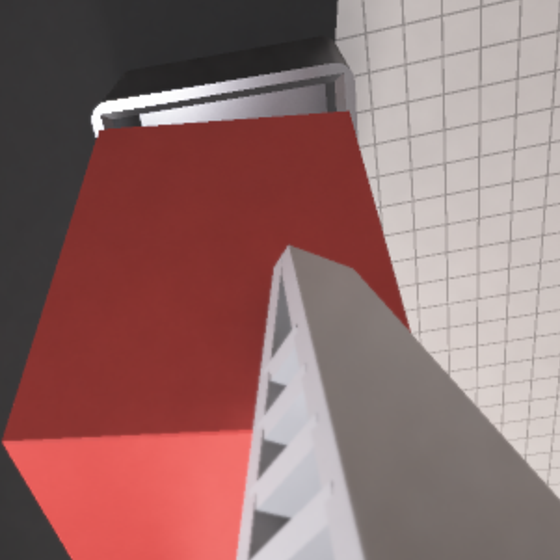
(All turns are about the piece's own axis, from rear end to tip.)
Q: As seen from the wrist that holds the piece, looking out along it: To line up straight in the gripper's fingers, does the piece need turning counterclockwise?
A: no
